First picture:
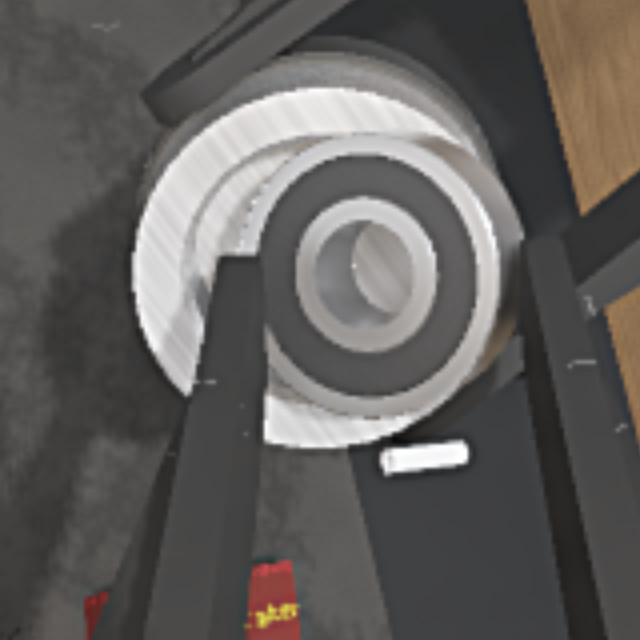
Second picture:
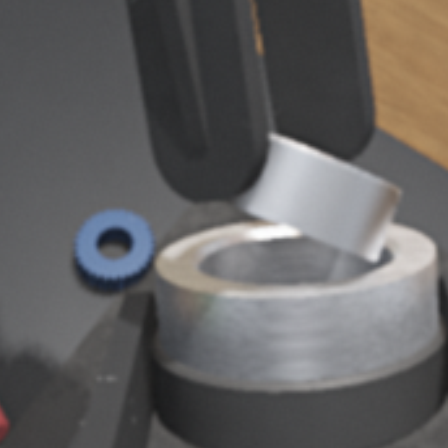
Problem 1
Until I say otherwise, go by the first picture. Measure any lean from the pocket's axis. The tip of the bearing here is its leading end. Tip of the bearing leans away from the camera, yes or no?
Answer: Yes

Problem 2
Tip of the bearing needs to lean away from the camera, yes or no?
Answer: No

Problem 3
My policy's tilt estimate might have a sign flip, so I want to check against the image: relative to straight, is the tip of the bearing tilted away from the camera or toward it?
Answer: The tip is tilted away from the camera.

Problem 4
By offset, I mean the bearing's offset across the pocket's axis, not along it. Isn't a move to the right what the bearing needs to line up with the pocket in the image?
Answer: No

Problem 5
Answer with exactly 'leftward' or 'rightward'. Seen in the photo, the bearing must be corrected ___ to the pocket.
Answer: leftward

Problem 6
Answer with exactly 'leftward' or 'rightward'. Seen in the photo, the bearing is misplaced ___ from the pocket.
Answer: rightward

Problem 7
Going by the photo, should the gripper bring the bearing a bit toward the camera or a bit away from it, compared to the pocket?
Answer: A bit away from the camera, 2.6 mm.

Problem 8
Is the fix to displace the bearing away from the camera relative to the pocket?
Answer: Yes

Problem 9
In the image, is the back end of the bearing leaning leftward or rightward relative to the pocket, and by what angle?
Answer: Leftward, 22°
